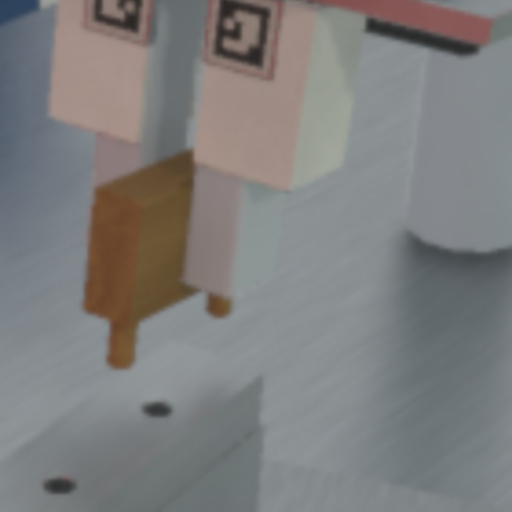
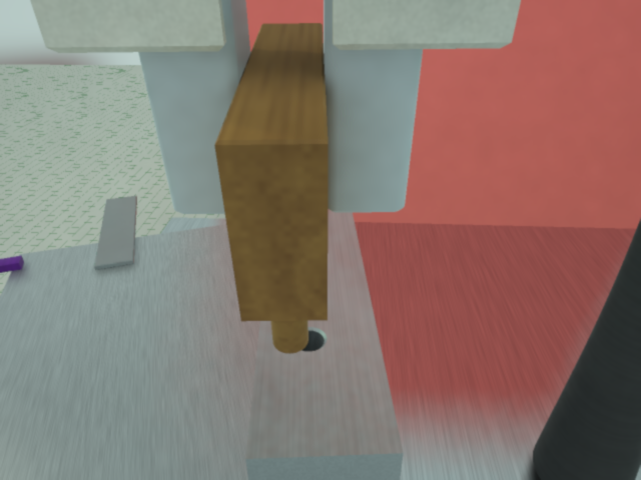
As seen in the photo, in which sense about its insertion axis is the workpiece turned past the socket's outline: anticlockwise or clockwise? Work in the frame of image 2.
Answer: clockwise
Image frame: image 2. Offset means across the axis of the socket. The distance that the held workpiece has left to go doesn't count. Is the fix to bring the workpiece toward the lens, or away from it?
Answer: Away from the lens, 20 mm.
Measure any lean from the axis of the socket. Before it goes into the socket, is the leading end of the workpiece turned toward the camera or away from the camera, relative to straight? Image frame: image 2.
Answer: away
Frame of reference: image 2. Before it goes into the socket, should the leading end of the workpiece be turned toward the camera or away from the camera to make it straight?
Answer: toward
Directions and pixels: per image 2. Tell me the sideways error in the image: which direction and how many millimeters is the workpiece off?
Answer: Left, 3 mm
